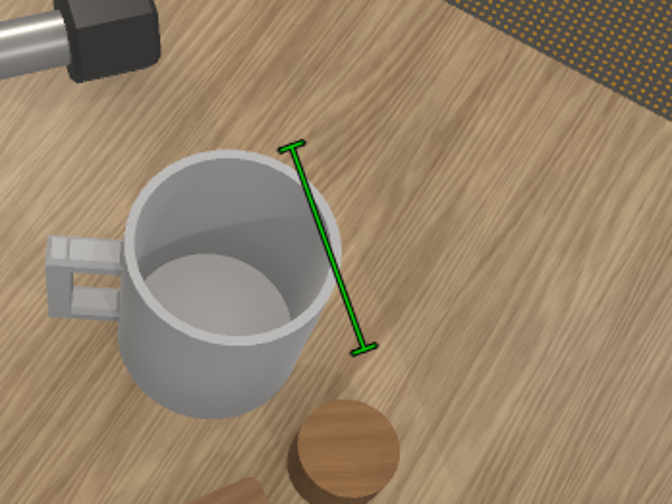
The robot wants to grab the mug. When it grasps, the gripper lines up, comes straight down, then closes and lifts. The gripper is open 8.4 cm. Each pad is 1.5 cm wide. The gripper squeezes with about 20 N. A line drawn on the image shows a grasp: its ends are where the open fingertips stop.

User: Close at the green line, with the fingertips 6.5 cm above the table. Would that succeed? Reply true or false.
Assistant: false
